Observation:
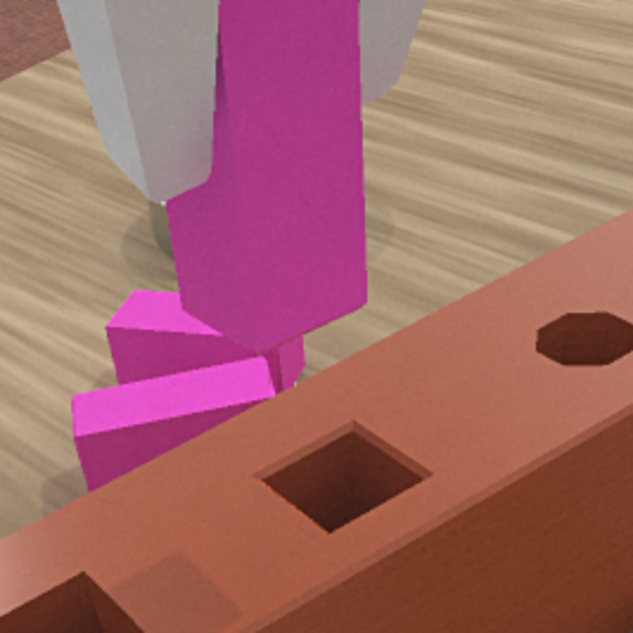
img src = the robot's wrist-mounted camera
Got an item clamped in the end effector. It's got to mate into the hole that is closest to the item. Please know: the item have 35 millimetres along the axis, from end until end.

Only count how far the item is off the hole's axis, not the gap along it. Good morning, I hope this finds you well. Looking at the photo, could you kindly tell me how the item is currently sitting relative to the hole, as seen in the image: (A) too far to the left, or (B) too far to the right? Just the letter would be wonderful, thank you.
A

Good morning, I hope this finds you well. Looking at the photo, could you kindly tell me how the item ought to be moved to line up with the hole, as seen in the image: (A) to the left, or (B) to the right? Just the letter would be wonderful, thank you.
B

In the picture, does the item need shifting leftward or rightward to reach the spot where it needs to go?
It needs shifting rightward.

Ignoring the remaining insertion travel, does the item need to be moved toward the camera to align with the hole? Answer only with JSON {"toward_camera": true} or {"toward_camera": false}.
{"toward_camera": false}

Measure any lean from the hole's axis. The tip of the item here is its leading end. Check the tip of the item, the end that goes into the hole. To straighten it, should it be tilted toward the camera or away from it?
Away from it

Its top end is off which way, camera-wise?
Away from the camera.
